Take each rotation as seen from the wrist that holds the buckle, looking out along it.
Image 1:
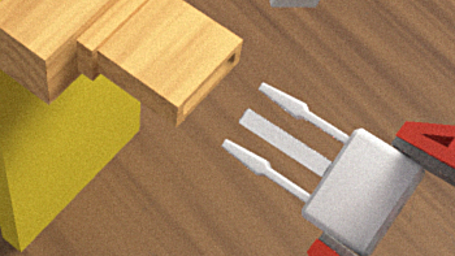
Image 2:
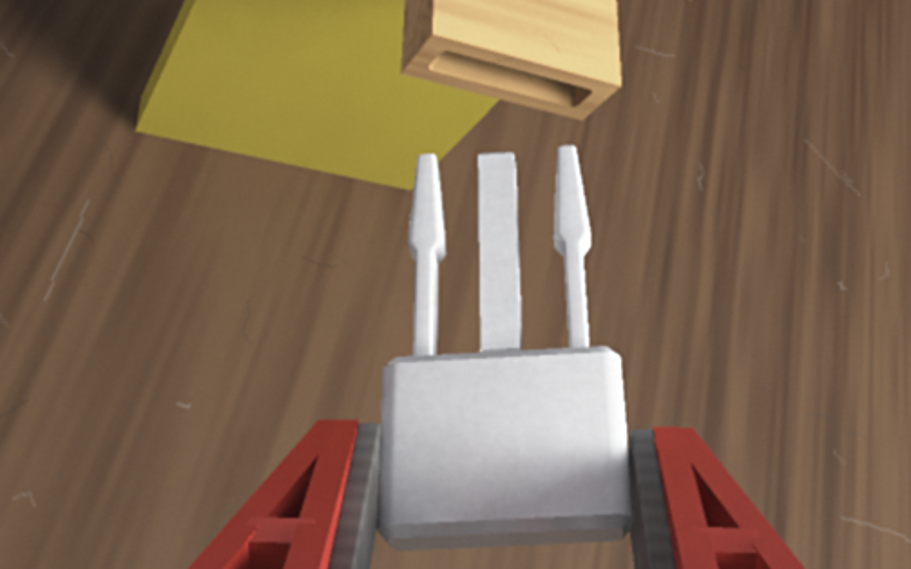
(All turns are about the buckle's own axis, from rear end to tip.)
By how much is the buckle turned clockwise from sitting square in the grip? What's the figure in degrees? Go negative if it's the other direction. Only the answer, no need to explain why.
-5
